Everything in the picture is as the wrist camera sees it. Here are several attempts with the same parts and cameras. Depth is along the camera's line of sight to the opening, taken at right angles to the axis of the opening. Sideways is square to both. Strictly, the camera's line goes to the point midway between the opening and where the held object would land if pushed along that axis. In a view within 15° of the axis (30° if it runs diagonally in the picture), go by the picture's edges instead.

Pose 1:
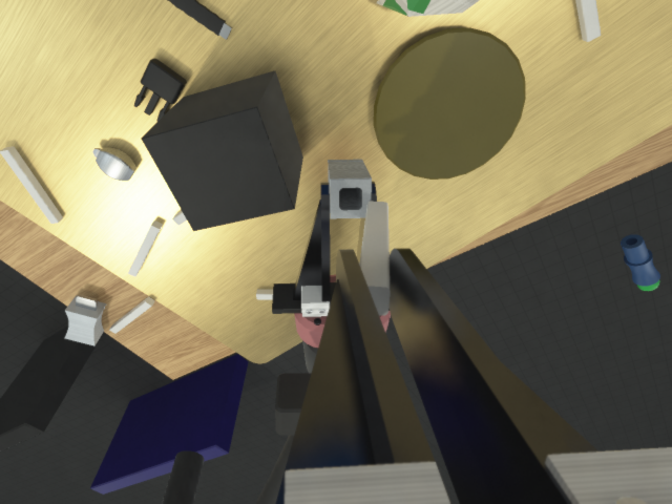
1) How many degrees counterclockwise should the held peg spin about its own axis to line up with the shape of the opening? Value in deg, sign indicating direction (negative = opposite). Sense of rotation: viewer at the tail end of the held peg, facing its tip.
2
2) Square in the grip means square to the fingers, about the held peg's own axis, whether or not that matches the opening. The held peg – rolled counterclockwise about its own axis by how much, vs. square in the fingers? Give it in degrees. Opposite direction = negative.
0
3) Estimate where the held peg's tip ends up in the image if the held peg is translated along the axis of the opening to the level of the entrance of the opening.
(376, 210)

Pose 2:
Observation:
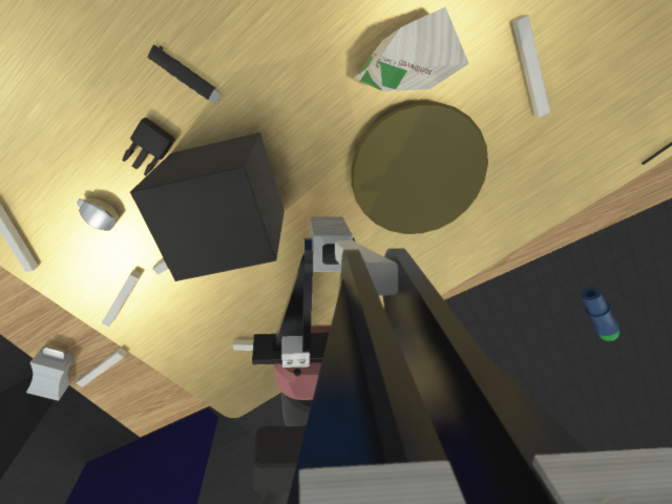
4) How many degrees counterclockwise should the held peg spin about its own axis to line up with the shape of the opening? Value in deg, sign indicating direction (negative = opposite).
-1
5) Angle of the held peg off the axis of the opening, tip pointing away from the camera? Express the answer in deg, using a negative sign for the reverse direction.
10
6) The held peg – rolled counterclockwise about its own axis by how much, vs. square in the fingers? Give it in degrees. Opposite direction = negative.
0
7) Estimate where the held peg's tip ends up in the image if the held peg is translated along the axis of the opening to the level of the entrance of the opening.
(343, 247)

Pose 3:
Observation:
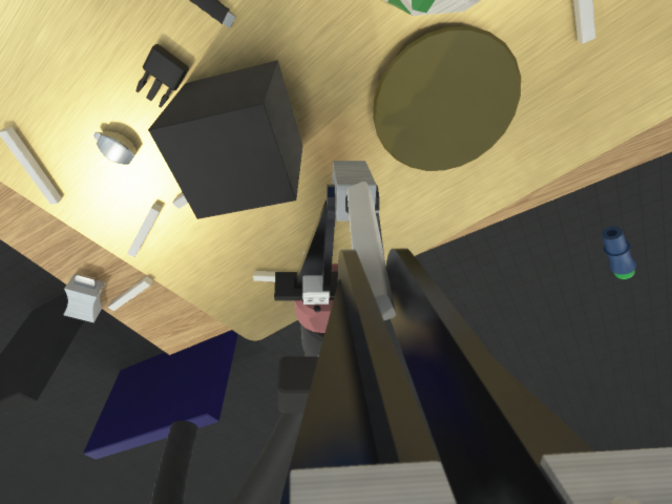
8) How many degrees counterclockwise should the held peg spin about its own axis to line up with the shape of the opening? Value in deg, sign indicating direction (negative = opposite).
-24
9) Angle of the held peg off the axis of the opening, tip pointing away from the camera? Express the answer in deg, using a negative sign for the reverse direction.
-4
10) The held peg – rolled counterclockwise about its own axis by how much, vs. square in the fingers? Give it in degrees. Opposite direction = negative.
25
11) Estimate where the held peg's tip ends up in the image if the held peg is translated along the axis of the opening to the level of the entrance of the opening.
(356, 184)

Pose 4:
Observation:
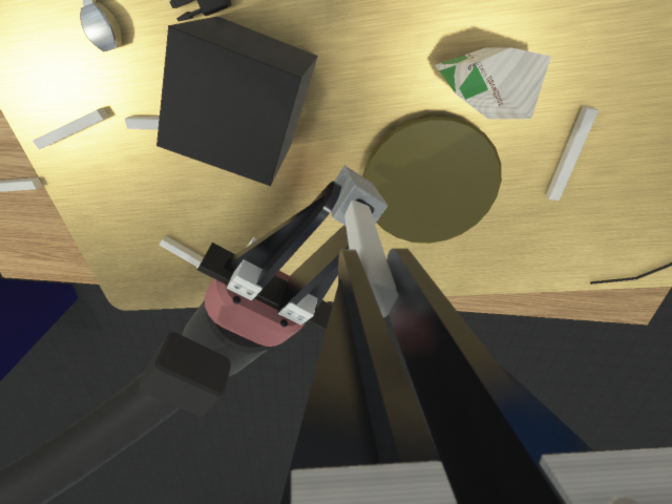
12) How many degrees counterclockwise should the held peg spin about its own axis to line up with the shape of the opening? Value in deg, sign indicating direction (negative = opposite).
-11
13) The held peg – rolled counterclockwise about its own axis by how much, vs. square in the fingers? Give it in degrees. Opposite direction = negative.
-21
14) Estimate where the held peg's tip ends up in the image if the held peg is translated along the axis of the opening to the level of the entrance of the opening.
(356, 211)
